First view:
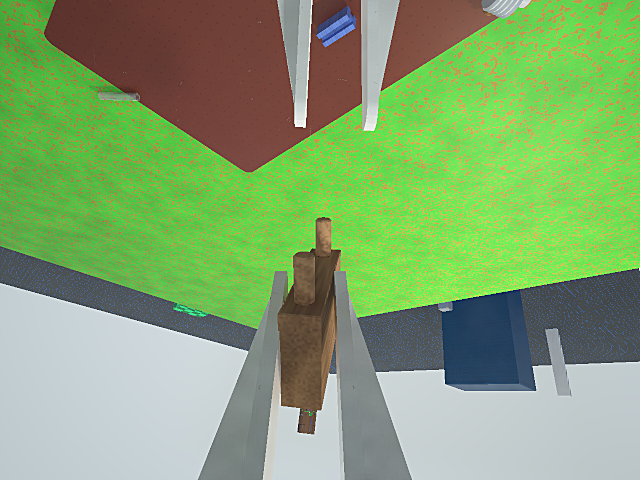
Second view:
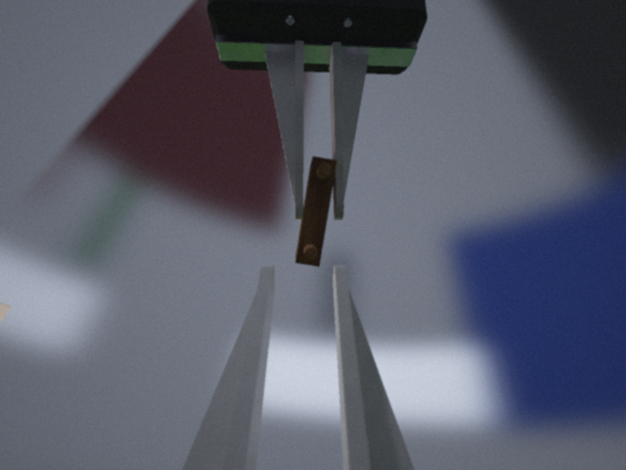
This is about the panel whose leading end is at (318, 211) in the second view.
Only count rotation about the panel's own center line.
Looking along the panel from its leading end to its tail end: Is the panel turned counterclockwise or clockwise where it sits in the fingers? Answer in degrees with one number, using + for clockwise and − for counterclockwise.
9

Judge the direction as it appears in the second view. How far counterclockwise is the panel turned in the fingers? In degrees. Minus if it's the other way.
-9

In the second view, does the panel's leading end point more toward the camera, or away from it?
Toward

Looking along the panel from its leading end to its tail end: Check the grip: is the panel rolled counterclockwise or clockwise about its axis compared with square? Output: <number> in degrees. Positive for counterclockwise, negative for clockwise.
-9

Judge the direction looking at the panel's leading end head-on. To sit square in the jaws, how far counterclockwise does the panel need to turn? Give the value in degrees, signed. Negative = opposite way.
9
